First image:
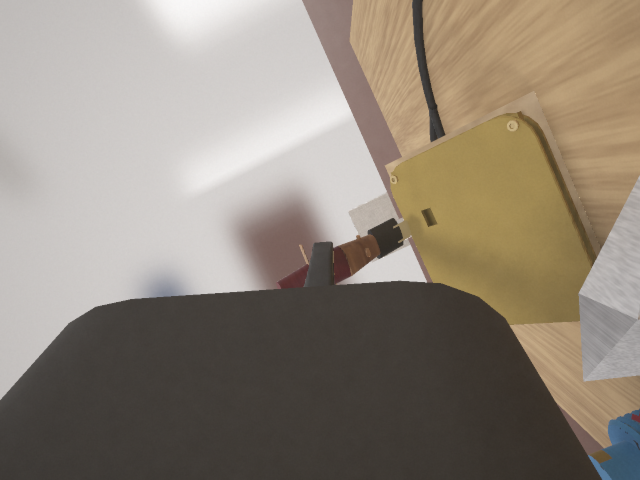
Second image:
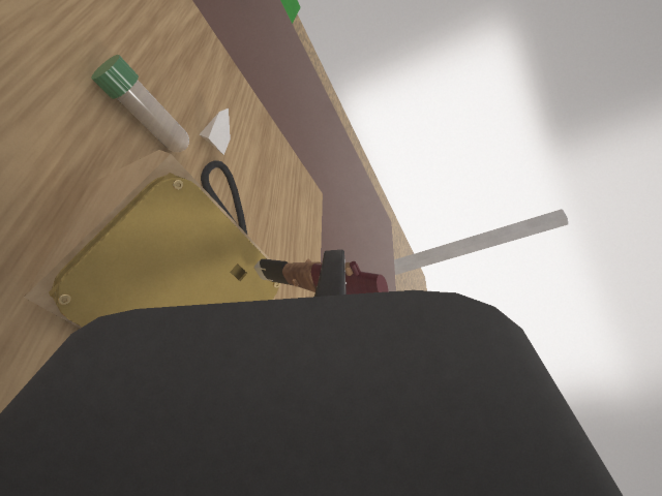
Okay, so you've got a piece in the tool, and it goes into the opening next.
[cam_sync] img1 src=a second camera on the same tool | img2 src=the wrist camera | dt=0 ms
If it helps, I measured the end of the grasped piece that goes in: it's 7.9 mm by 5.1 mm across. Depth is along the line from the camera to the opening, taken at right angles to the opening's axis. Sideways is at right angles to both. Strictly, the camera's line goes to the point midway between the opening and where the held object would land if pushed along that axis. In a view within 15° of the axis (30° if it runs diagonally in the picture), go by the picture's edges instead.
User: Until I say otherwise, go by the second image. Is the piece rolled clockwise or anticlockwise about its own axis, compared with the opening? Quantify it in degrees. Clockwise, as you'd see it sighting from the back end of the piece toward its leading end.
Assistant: clockwise, 11°
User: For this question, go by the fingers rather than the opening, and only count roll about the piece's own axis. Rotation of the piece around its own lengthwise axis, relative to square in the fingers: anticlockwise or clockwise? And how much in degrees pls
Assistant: anticlockwise, 17°
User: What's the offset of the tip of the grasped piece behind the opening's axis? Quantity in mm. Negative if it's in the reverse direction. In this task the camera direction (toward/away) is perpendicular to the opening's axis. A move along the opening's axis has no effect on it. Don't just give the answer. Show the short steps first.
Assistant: The second image: leading end at [259, 269], opening at [238, 272]
The first image: leading end at [406, 226], opening at [429, 217]
Let g be the gap along the axis, d the offset away from the second image's camera, and s the offset downward in the second image
s ≈ -6.3 mm
In the second image it looks 6.7 mm out along the axis: 0.59 g + 0.8 d + 0.02 s = 6.7
In the first image it looks -2.2 mm across the axis (down is positive): -1.0 d + 0.07 s = -2.2
Solving: g = 9.2 mm, d = 1.8 mm
Final answer: 1.8
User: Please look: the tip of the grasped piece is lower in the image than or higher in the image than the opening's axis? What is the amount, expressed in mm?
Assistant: higher, 6.3 mm
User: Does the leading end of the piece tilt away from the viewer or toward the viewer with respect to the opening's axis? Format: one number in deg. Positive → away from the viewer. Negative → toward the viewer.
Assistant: -3
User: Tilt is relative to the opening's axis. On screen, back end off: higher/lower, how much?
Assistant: Higher, 16°
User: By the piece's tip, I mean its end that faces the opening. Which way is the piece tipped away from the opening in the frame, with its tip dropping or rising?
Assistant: dropping
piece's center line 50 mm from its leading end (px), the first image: [313, 277]
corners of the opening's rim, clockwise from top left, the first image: [420, 210], [430, 207], [437, 224], [428, 226]
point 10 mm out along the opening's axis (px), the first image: [417, 225]
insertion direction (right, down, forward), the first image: [0.69, -0.39, 0.61]
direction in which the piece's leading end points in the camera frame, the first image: [0.83, -0.42, 0.37]
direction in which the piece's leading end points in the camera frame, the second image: [-0.80, -0.07, 0.59]
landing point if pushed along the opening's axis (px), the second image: [248, 262]
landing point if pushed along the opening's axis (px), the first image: [417, 219]
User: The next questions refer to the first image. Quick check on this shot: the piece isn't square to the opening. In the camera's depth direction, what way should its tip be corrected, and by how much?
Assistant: Away from the camera, 16°
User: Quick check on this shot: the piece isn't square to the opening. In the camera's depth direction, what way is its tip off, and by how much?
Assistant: Toward the camera, 16°
